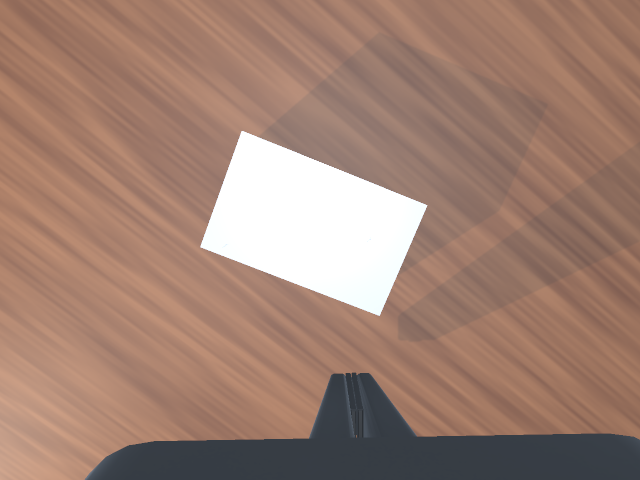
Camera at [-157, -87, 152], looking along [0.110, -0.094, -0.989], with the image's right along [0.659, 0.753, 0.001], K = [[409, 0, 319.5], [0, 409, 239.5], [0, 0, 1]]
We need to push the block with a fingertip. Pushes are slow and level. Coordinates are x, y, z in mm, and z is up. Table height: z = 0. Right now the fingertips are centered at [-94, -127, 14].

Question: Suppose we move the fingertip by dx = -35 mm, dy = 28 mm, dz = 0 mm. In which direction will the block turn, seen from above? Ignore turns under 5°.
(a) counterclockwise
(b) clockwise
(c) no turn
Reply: a

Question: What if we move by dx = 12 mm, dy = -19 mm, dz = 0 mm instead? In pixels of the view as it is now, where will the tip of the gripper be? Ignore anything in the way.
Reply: [333, 440]

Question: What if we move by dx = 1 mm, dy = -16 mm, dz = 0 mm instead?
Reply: [320, 414]
